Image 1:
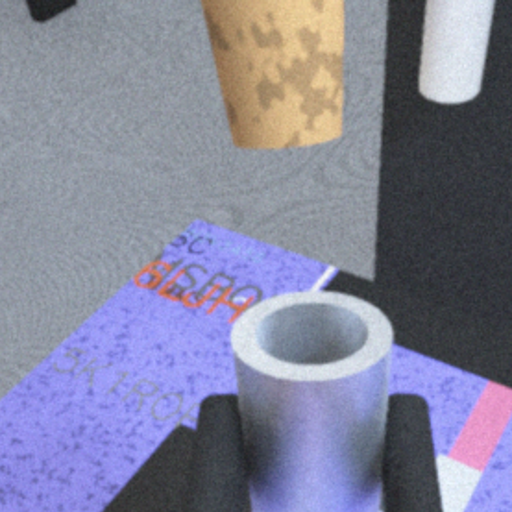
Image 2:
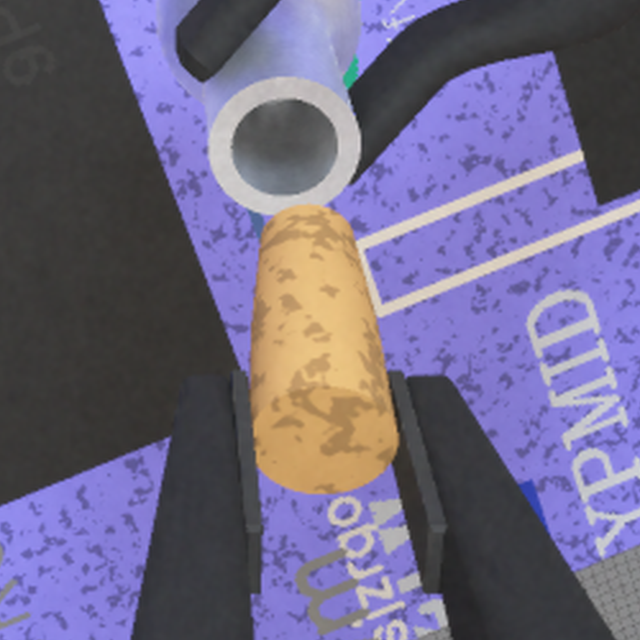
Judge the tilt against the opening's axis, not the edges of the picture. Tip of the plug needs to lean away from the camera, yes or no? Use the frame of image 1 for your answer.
Yes

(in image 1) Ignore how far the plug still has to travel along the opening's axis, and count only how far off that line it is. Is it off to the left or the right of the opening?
left

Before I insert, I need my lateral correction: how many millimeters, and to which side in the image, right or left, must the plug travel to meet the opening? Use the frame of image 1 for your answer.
2 mm, right

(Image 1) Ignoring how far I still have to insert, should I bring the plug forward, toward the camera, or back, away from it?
I should bring it forward.

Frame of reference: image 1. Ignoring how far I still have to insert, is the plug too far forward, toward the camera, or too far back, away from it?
It's too far back.

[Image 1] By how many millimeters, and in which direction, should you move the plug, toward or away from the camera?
1 mm toward the camera

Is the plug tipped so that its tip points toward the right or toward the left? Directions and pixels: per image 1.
Its tip points toward the right.

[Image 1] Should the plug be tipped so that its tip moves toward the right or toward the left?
Its tip should move toward the left.

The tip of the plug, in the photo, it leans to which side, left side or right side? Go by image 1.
right
